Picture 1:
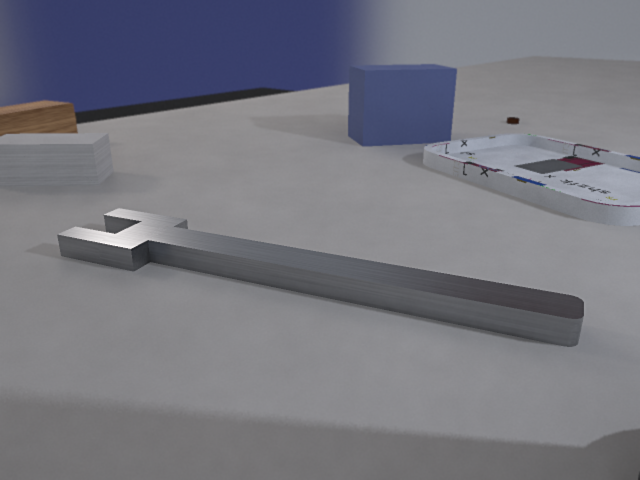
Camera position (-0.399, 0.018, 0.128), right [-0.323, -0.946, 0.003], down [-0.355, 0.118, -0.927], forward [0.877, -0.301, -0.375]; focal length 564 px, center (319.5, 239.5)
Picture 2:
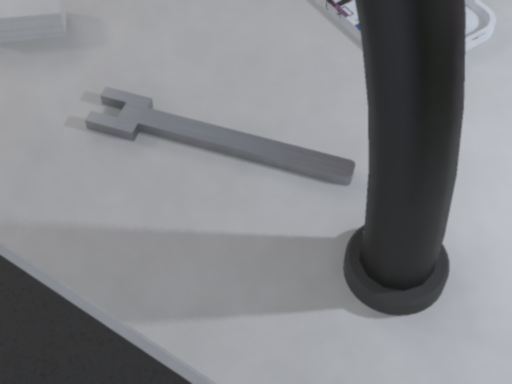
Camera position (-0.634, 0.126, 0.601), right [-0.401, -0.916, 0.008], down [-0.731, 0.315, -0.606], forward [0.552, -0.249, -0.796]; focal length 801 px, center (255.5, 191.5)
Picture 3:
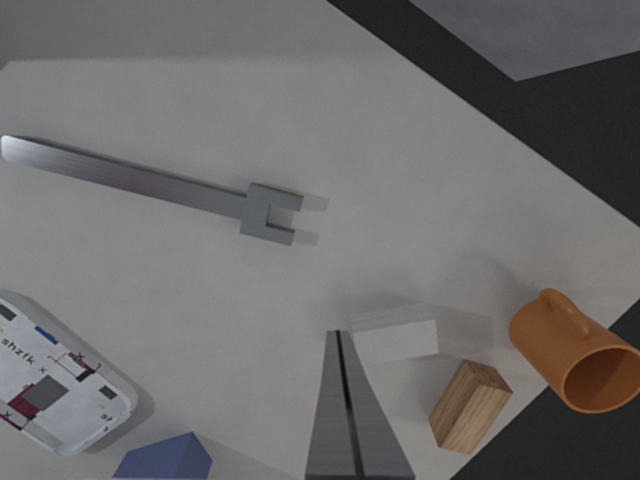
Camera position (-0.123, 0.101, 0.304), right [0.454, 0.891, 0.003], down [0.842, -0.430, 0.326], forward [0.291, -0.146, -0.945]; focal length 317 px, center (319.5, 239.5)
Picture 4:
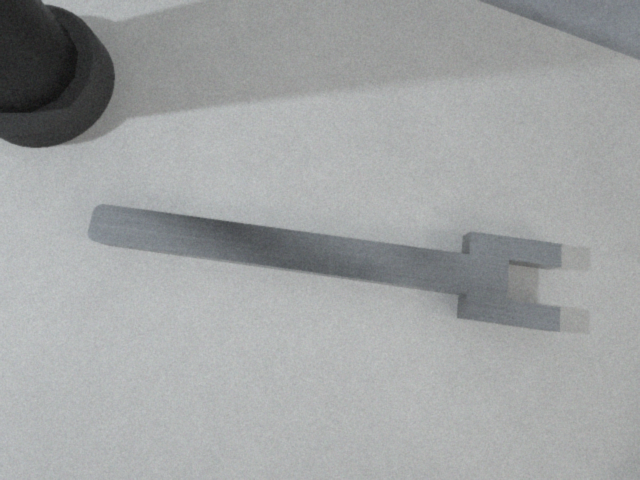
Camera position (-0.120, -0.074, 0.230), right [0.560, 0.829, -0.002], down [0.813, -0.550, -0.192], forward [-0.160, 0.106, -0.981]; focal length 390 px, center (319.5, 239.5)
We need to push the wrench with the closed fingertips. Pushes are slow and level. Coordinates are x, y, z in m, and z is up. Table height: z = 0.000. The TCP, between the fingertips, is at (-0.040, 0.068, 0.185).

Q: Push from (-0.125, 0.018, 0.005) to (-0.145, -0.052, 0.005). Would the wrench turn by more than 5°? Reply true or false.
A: false
